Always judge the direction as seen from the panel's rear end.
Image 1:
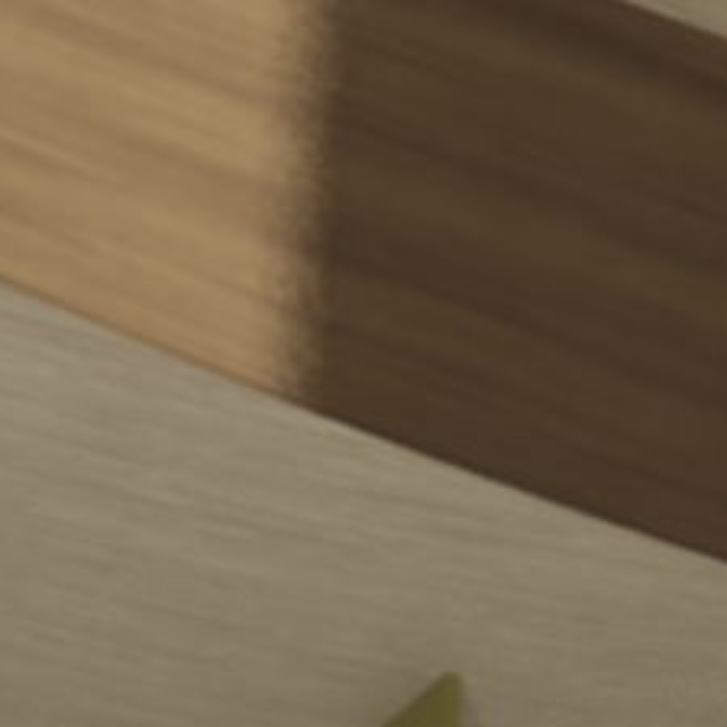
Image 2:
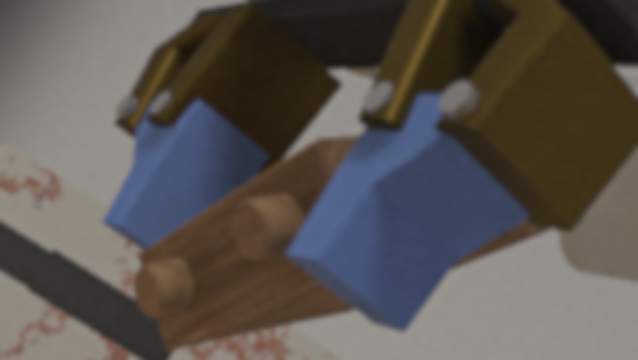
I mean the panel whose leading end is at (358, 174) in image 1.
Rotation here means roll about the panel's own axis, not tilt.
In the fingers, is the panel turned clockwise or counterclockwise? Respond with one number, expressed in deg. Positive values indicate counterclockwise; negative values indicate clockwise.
-23
